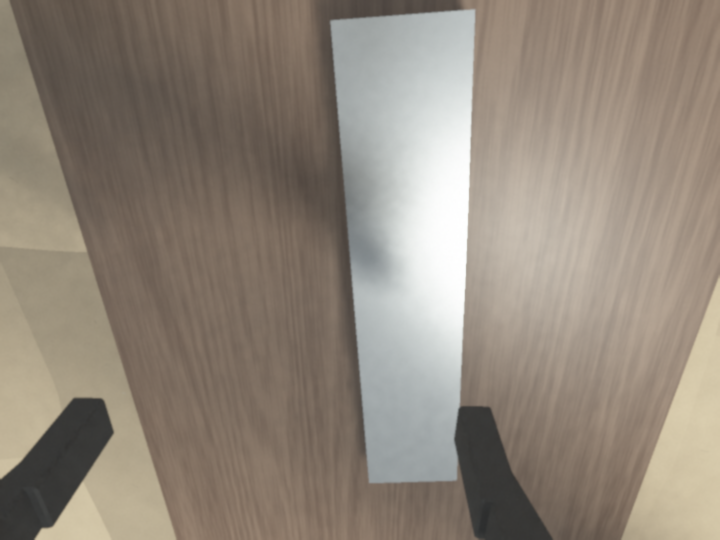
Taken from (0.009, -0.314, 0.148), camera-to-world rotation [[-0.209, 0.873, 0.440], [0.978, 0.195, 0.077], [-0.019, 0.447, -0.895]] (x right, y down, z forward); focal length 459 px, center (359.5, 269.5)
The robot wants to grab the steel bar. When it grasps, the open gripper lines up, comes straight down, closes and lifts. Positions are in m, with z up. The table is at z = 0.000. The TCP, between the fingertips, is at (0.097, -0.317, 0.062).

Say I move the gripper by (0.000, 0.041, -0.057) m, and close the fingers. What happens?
It's held firmly, and lifts cleanly.

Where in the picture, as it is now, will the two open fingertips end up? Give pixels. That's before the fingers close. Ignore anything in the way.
(300, 321) and (535, 326)

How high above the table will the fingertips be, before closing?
0.005 m

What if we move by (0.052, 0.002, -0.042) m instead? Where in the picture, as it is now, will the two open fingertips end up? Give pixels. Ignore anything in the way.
(175, 436) and (401, 441)

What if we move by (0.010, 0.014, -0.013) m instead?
(183, 416) and (485, 423)

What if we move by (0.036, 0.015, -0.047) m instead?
(215, 402) and (444, 407)

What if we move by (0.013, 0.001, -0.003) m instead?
(119, 444) and (441, 451)
